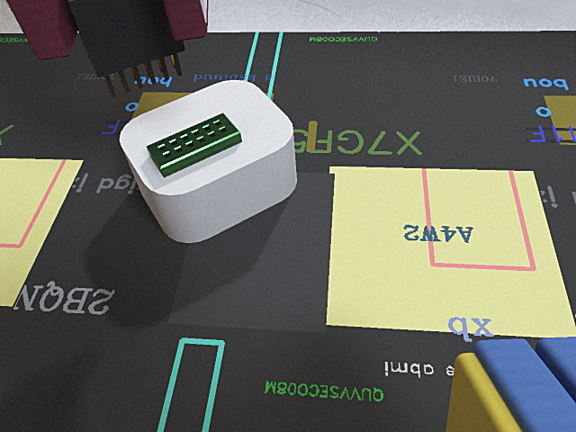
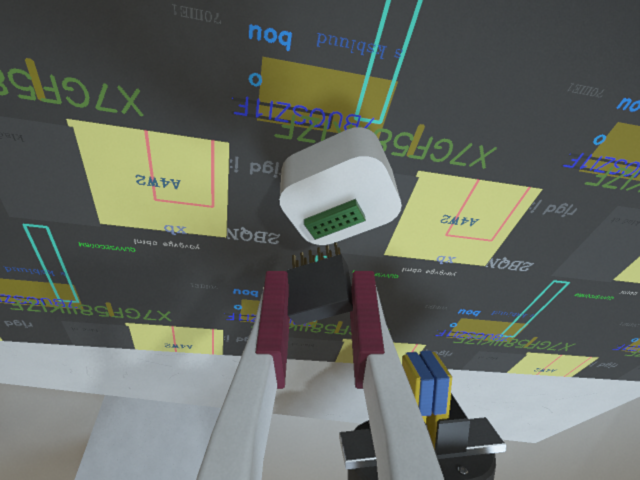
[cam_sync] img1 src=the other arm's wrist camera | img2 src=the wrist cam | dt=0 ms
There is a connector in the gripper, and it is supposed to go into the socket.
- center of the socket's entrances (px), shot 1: [193, 138]
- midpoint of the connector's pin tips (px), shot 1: [145, 81]
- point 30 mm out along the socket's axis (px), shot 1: [167, 44]
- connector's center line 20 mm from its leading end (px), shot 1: [124, 10]
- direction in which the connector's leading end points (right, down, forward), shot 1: [0.02, 0.59, 0.80]
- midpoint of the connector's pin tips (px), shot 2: [315, 251]
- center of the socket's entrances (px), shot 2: [334, 223]
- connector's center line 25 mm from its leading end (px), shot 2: [320, 306]
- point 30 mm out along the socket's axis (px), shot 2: [339, 277]
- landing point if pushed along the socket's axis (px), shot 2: [314, 219]
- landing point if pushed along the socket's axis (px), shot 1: [163, 135]

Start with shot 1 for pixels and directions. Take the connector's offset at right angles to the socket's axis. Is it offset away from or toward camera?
Away

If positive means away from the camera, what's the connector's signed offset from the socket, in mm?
+4.5 mm

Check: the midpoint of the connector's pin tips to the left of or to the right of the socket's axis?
left

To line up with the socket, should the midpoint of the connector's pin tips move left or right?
right

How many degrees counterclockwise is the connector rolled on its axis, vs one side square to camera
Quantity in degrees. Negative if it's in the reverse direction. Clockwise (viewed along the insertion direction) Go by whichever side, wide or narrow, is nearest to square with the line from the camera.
7

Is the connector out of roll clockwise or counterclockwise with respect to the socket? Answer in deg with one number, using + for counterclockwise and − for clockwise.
-5

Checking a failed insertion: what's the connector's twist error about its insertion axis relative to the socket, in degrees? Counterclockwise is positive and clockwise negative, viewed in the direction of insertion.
-5°

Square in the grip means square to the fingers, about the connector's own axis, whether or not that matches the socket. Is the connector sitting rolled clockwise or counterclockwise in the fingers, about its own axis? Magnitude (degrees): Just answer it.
counterclockwise, 21°

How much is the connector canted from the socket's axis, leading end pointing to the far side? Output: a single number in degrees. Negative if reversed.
3

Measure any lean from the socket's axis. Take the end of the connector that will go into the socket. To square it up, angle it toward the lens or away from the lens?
Toward the lens

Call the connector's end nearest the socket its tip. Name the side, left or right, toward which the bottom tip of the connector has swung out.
left

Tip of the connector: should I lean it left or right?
Right.

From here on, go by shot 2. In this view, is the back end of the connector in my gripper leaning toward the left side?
No
